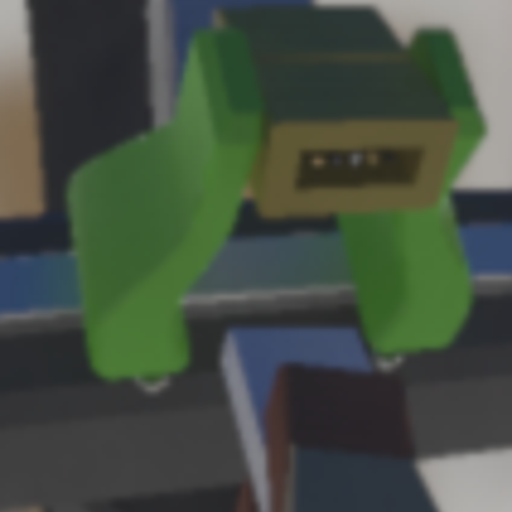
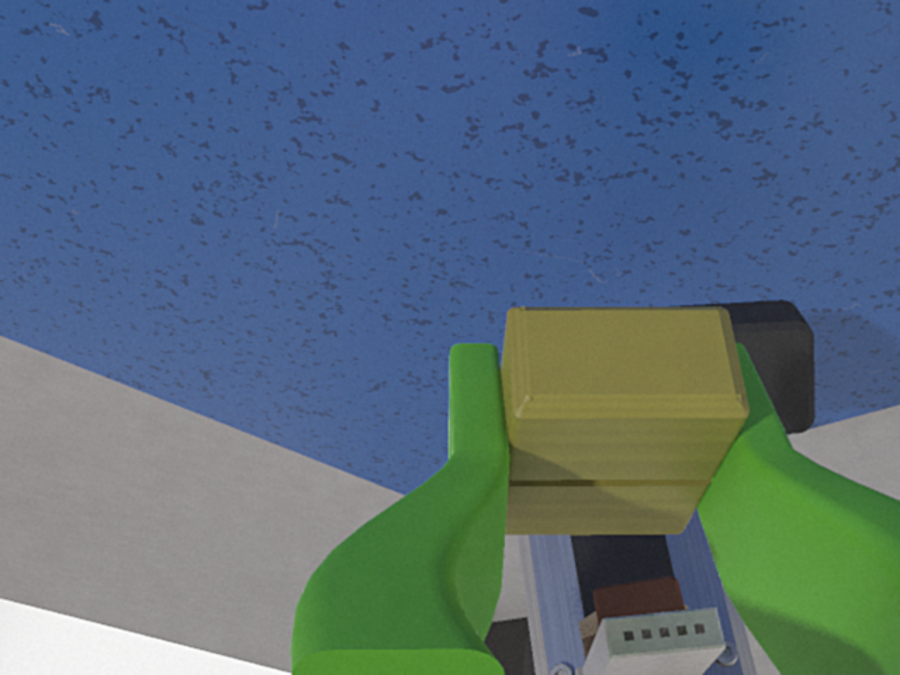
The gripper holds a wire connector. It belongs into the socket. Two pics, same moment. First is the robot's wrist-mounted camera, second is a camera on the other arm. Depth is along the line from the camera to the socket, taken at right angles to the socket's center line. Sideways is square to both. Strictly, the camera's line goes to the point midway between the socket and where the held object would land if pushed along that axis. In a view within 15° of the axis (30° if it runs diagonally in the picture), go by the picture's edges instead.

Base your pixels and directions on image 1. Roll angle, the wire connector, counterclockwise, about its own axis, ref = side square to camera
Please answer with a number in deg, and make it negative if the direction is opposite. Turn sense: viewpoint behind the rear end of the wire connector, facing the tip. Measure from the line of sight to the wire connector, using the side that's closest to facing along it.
-25

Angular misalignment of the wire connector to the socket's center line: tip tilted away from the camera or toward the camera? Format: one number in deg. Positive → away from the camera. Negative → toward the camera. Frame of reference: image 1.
3

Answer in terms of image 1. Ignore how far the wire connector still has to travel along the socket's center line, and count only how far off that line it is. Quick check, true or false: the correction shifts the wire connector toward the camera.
True

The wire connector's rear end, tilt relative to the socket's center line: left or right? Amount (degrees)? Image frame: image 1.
1° left

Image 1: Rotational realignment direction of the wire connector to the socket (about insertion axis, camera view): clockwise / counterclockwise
counterclockwise

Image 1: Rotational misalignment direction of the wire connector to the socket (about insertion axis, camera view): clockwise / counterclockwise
clockwise
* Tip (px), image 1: [287, 342]
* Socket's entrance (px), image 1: [359, 168]
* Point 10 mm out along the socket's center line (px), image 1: [392, 228]
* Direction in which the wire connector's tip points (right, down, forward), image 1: [-0.17, -0.72, 0.67]
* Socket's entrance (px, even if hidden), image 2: [586, 484]
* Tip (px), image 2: [664, 632]
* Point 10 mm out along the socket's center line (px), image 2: [574, 521]
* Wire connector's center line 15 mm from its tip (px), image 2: [644, 663]
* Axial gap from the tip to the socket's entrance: 11.7 mm
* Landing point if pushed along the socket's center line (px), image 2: [687, 597]
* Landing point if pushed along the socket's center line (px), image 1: [259, 267]
